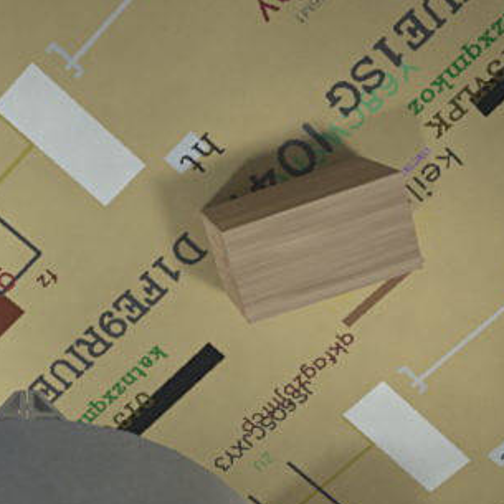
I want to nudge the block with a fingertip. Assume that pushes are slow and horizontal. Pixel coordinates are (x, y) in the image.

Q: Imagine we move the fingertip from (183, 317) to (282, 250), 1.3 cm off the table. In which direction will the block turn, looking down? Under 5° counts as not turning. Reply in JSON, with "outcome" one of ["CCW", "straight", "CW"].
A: {"outcome": "straight"}

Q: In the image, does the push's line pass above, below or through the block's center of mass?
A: Through it

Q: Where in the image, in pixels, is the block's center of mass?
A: (306, 238)
